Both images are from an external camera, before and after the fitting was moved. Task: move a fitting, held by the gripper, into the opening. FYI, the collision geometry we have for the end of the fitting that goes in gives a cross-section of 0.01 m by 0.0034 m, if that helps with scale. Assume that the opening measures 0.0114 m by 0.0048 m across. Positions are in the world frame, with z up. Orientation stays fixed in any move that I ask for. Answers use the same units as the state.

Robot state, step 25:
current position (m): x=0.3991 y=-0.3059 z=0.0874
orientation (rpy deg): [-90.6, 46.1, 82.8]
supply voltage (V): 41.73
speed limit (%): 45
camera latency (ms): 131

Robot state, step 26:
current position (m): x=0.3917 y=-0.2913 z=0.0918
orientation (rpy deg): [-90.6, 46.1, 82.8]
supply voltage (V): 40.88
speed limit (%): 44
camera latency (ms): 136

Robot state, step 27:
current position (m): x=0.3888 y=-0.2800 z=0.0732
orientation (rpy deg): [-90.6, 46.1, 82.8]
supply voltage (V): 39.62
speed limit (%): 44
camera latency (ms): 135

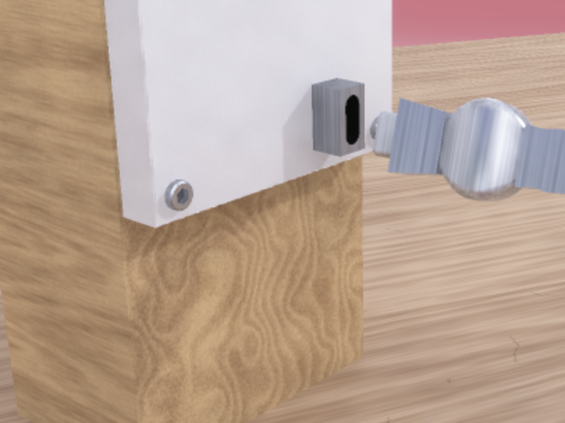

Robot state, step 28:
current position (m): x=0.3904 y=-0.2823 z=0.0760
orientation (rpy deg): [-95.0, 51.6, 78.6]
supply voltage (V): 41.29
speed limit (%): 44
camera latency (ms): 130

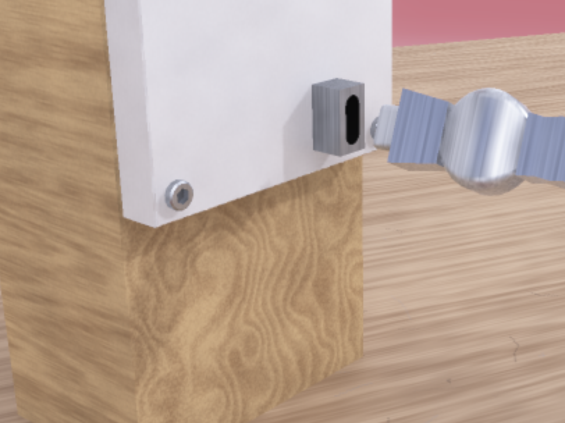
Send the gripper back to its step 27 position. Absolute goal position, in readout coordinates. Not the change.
x=0.3888 y=-0.2800 z=0.0732

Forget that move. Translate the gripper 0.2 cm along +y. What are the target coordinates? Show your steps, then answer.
Now at x=0.3904 y=-0.2823 z=0.0760
Move by x=0.0000 y=0.0020 z=0.0000
x: 0.3904 + 0.0000 = 0.3904
y: -0.2823 + 0.0020 = -0.2803
z: 0.0760 + 0.0000 = 0.0760
Final answer: x=0.3904 y=-0.2803 z=0.0760

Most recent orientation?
[-95.0, 51.6, 78.6]
